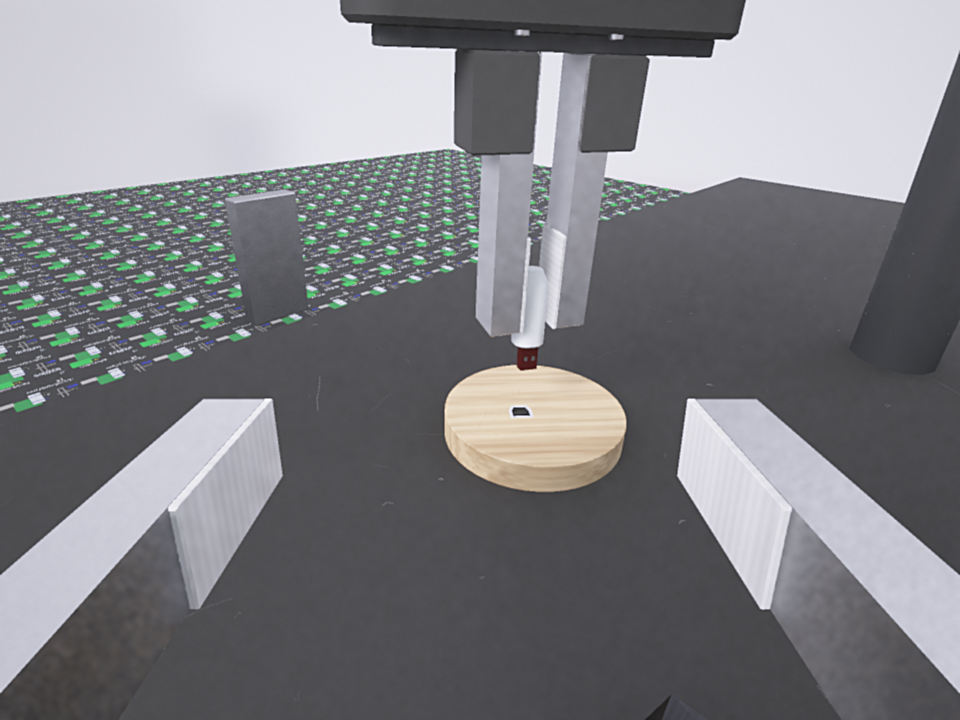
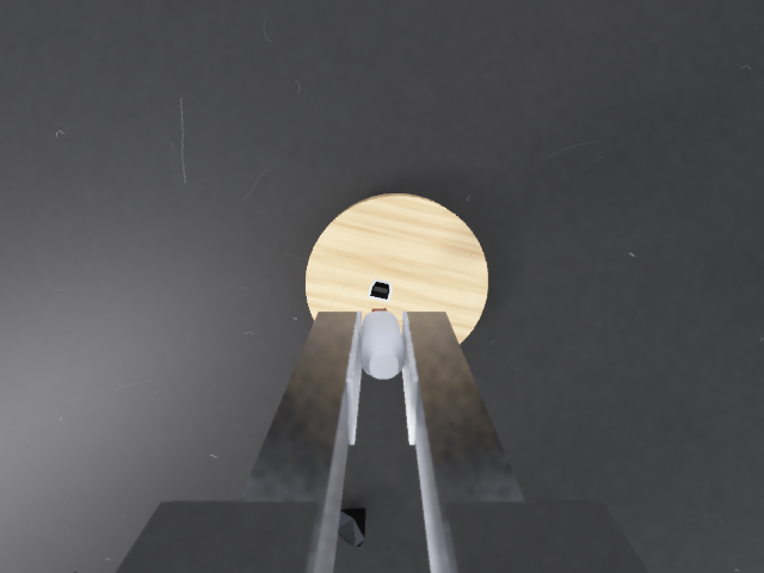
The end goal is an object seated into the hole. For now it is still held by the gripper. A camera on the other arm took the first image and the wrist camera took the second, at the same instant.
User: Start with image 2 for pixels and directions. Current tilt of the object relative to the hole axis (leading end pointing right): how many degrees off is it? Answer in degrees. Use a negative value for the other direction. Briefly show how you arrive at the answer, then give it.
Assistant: Leading end at x=379, y=316
30 mm back along its center line: x=381, y=345
If it were straight, that would be at x=379, y=352
The difference has a component of 2.8 px right
At about 3.06 px/mm, that's 2.8 / 3.06 = 0.9 mm
Its tail end leans asin(0.9 / 30) = 2° that way, so its leading end points left
=> -2
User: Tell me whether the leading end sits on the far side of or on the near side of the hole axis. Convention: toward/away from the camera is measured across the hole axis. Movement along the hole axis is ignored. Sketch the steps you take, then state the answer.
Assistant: Image 2: leading end at x=379, y=316, hole at x=380, y=290
Image 1: leading end at x=525, y=367, hole at x=520, y=411
Let g be the gap along the axis, d the offset away from image 2's camera, and s the offset to the right in image 2
s ≈ -0.7 mm
In image 2 it looks 10.8 mm out along the axis: 0.33 g + 0.95 d + 0.01 s = 10.8
In image 1 it looks 20.0 mm out along the axis: 0.83 g - 0.5 d + 0.24 s = 20.0
Solving: g = 25.8 mm, d = 2.4 mm
=> far side
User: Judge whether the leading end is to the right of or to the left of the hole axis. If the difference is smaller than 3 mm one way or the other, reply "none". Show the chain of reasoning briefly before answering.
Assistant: Leading end at x=379, y=316, hole at x=380, y=290
Gap along the axis ≈ 25.7 mm
Pushed straight in, it lands at x=379, y=295
Its miss has a component of 1.5 px left
Scale that way ≈ 2.11 px/mm
Offset = 1.5 / 2.11 = 0.7 mm
=> none
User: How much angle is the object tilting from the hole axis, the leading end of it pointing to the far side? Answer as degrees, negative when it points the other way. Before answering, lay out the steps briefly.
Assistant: If it were straight, the object would be seen about 23° from end-on
It's seen about 18° from end-on
Its tail end leans 23 - 18 = 5° to the near side, so its leading end points to the far side
=> 5
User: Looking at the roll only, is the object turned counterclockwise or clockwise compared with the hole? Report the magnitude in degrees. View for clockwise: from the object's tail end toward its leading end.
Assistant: 13° counterclockwise
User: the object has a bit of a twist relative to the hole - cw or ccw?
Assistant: ccw
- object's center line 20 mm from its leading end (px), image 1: x=528, y=325
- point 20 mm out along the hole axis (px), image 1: x=523, y=375
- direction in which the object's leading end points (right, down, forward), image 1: [-0.04, 0.92, 0.39]
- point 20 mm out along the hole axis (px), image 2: x=380, y=305
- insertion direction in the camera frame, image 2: [-0.01, -0.32, 0.95]
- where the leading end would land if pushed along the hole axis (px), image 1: x=521, y=414
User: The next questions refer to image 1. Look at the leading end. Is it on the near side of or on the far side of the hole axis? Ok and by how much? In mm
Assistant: 2.6 mm to the near side
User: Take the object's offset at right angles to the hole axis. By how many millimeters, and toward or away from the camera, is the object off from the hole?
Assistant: 2.6 mm toward the camera.
